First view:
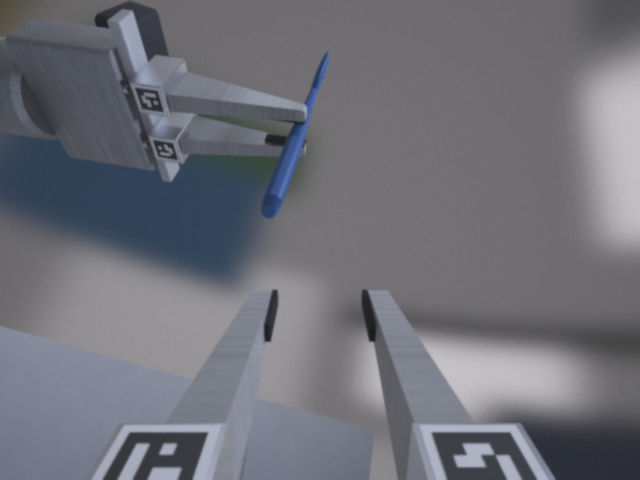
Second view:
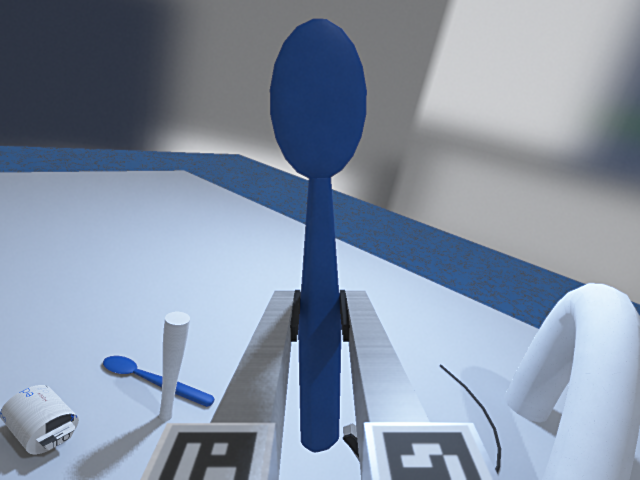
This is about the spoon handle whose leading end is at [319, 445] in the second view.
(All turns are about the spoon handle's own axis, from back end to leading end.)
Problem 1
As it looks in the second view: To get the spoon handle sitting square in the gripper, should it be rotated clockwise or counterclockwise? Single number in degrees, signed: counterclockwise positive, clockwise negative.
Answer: -17
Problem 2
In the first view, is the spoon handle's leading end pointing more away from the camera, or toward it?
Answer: Toward
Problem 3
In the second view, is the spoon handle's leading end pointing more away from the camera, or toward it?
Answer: Away
